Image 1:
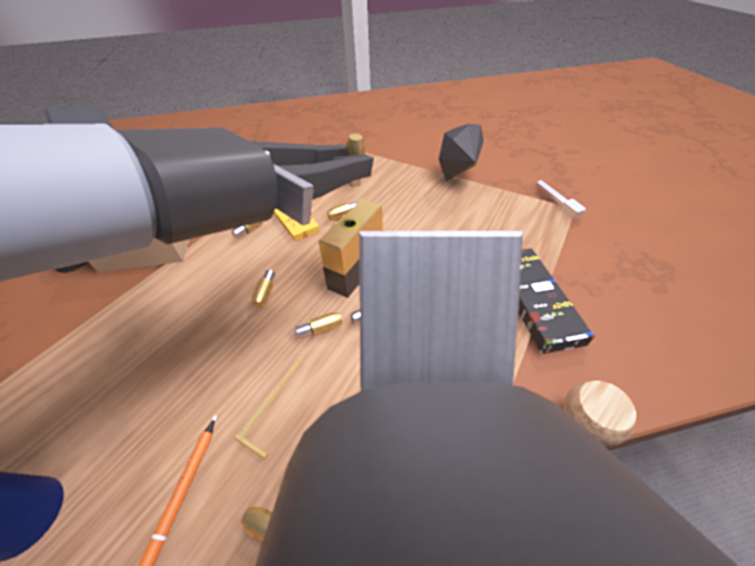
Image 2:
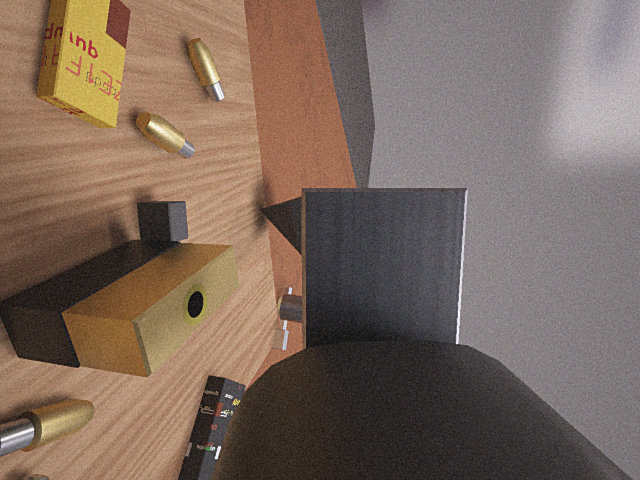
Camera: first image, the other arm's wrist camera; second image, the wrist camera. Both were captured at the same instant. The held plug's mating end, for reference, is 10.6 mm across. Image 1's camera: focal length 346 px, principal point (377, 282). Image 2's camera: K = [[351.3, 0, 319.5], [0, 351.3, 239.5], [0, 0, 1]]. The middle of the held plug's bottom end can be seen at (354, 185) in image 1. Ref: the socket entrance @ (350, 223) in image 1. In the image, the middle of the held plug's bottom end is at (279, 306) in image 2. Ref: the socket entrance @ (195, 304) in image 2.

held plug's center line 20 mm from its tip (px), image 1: (355, 161)
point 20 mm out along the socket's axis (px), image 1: (347, 203)
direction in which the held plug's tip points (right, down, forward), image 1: [-0.08, 0.65, 0.75]
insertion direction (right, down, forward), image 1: [0.03, 0.67, 0.74]
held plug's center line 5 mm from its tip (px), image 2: (291, 307)
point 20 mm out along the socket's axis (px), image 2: (240, 308)
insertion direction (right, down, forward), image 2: [-0.96, -0.04, 0.26]
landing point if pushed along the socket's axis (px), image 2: (207, 299)
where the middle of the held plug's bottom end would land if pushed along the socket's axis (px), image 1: (357, 219)
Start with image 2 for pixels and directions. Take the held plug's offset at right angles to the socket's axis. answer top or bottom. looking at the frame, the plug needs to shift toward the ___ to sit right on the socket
bottom
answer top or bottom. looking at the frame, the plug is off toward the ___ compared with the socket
top
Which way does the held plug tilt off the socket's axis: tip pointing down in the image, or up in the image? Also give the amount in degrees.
4° up
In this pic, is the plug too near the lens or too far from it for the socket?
Too far
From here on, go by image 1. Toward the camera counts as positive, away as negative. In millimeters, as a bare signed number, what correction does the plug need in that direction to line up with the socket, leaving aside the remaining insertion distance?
5.2
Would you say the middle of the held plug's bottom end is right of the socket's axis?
yes
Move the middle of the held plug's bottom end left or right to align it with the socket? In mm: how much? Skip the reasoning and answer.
6.6 mm left
